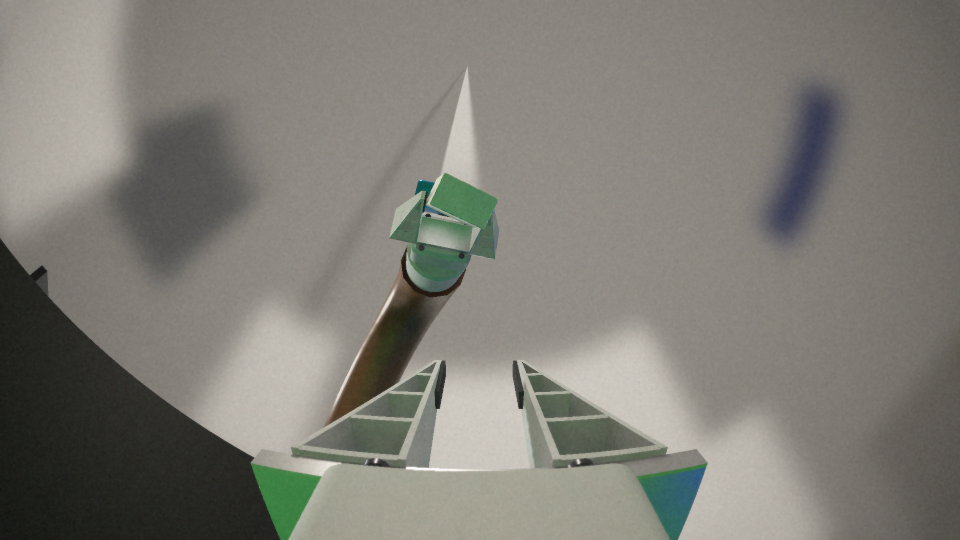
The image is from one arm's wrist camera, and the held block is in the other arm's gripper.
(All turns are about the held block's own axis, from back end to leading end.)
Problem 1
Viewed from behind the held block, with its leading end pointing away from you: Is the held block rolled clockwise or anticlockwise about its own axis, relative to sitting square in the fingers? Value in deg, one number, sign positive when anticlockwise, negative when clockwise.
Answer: 13
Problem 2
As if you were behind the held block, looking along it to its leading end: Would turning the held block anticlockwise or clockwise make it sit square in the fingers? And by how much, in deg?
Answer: 13° clockwise
